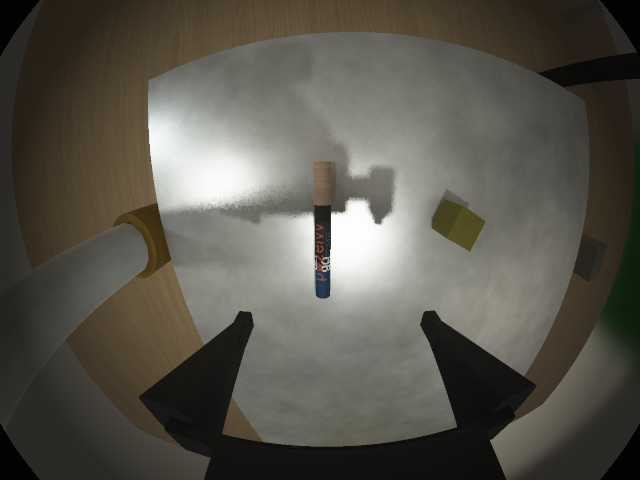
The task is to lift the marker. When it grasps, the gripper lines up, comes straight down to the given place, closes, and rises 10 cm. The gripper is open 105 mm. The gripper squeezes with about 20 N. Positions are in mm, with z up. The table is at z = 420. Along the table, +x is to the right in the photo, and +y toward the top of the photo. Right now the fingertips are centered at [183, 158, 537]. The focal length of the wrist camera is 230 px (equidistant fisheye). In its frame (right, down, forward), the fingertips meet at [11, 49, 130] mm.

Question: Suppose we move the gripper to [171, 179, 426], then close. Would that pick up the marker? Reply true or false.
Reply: true

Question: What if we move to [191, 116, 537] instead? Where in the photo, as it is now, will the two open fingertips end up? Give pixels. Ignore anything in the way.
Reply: [272, 364] and [416, 361]

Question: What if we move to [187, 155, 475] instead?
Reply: [276, 277] and [399, 277]

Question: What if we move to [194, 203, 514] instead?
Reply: [271, 237] and [435, 239]

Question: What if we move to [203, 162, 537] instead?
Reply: [284, 316] and [449, 311]
